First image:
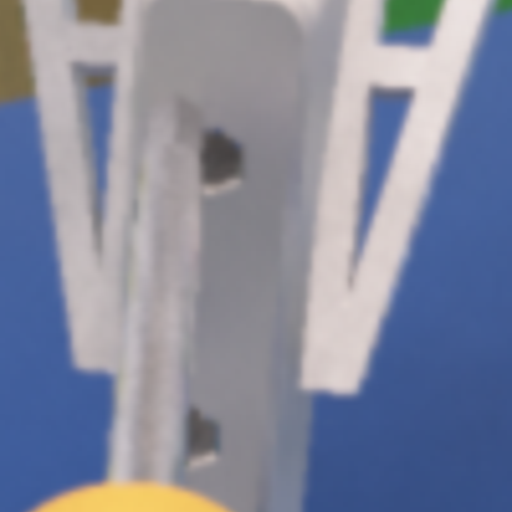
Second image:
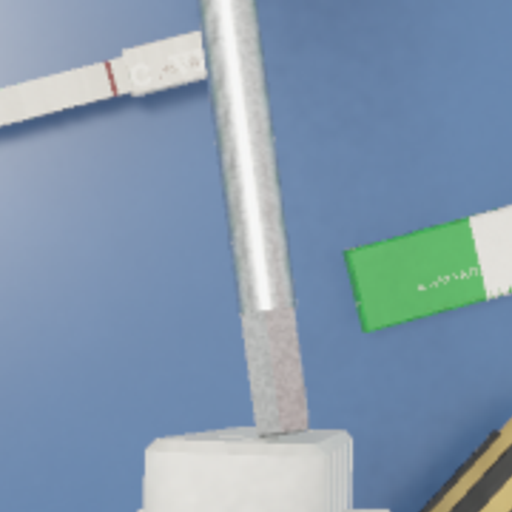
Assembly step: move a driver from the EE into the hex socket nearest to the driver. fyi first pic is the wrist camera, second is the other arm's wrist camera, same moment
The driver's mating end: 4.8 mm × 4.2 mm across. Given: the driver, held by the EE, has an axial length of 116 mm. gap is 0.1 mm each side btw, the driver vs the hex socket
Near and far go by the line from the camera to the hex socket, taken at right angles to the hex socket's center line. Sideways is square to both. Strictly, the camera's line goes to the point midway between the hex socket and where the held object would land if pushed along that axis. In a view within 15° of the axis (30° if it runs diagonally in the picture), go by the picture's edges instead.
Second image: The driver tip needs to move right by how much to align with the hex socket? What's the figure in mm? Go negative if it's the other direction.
-2.8

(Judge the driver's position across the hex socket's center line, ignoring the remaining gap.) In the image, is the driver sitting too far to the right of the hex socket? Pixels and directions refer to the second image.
Yes
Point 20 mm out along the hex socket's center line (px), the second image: [257, 193]
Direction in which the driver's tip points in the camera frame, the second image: [0.13, 0.99, 0.10]
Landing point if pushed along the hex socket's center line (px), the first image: [176, 119]

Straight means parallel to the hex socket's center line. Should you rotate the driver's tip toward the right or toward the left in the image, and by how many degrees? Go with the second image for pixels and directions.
Toward the left, 9.4°

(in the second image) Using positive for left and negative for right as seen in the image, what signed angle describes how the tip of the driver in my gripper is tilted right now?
-9.4°
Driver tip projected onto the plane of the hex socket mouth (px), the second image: [284, 440]
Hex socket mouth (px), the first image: [211, 161]
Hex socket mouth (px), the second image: [250, 438]
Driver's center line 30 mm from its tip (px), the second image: [234, 59]
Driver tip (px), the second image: [284, 434]

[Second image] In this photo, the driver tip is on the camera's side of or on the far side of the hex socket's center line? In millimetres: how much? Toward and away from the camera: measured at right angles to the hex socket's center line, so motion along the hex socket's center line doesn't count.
Camera's side, 3.2 mm

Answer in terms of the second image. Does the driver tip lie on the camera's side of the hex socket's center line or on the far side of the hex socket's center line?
Camera's side
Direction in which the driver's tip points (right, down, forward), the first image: [0.04, -0.59, 0.81]
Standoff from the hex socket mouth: 0.5 mm
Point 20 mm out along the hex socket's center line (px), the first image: [161, 268]
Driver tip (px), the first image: [175, 122]
